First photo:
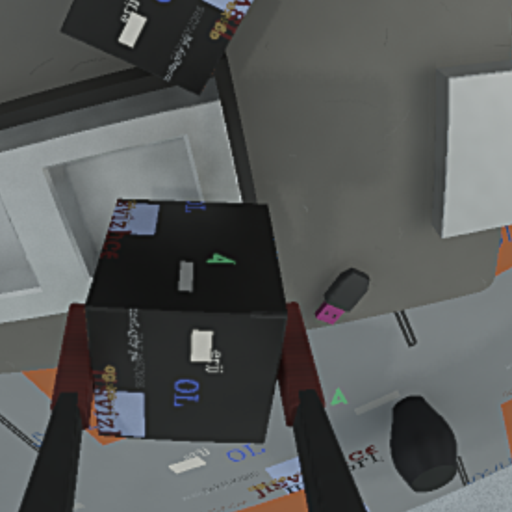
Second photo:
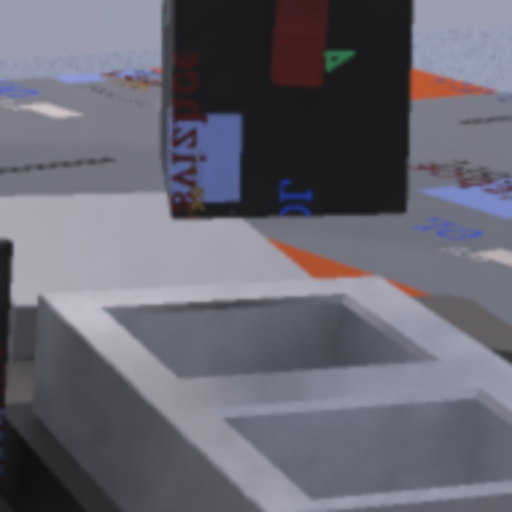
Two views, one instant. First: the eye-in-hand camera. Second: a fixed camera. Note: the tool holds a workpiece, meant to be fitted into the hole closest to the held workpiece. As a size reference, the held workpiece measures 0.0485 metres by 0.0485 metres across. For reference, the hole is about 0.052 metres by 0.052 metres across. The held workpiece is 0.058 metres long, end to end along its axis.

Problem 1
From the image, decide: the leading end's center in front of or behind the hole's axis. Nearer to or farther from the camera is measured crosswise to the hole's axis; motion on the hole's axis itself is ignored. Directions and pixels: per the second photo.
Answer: Behind
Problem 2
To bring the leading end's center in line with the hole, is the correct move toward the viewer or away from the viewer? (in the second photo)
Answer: Toward
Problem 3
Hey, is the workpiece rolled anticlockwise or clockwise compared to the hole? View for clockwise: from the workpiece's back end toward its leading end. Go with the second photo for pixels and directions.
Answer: Clockwise
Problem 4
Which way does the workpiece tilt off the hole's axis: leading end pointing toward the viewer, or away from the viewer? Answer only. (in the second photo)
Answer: Away
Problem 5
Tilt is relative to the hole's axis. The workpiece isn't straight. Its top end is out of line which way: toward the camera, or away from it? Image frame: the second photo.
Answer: toward
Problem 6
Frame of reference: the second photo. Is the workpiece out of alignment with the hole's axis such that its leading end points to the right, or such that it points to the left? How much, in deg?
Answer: Right, 2°
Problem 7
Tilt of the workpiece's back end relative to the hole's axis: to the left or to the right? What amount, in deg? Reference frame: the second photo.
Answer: Left, 2°
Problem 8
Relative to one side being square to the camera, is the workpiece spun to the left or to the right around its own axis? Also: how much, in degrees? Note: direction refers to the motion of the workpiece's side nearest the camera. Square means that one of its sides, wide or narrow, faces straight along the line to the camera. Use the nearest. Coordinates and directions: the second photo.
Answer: Right, 5°
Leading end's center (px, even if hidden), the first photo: (190, 263)
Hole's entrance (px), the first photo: (132, 214)
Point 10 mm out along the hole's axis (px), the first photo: (131, 229)
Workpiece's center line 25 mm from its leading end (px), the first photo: (188, 308)
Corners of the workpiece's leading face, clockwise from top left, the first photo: (119, 199), (265, 204), (253, 319), (124, 314)
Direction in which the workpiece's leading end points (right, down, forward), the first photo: [0.07, -0.47, 0.88]
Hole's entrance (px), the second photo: (268, 333)
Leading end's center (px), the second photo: (280, 185)
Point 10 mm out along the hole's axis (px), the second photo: (270, 287)
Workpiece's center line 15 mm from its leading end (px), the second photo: (281, 118)
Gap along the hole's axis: 27.0 mm
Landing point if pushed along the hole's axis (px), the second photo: (272, 307)
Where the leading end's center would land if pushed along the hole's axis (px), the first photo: (188, 221)
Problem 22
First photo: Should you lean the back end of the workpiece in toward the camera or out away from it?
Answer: away
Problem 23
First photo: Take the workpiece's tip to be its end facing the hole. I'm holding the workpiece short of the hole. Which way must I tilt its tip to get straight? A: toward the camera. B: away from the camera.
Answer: A
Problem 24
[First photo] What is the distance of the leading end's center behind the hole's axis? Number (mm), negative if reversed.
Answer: 2.1
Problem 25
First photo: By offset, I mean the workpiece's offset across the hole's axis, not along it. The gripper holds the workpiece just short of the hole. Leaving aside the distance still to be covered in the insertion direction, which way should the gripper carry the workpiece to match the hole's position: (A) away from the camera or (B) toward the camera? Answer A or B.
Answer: B
